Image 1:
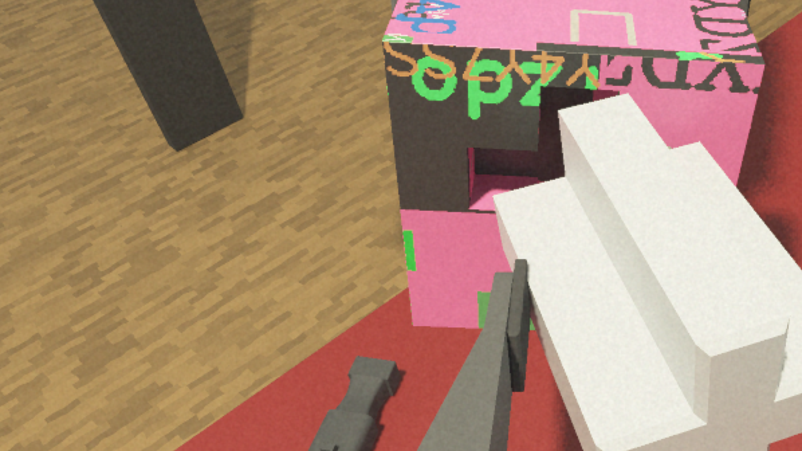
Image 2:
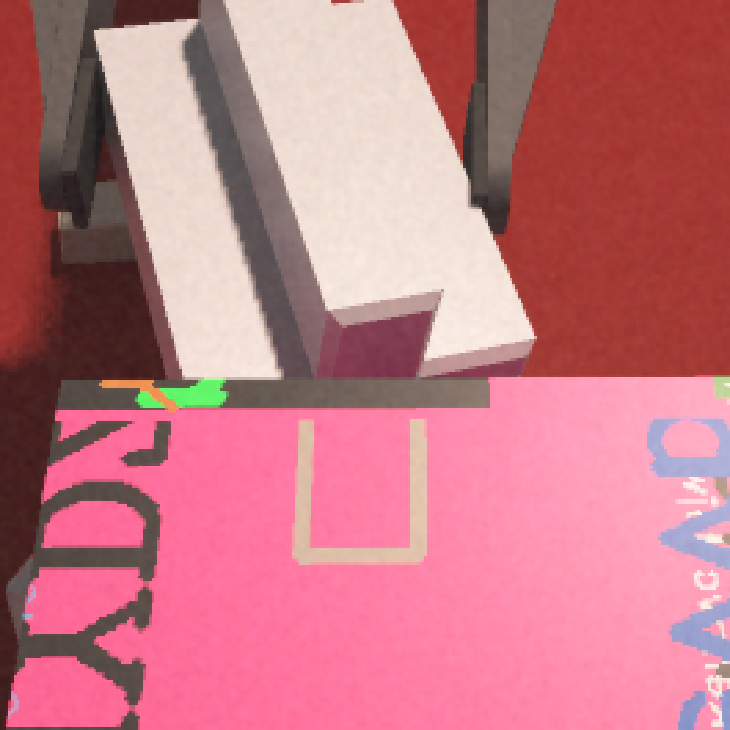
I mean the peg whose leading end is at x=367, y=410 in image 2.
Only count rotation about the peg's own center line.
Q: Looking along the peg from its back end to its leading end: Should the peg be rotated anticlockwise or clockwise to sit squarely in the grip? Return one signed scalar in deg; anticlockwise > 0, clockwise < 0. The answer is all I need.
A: -4
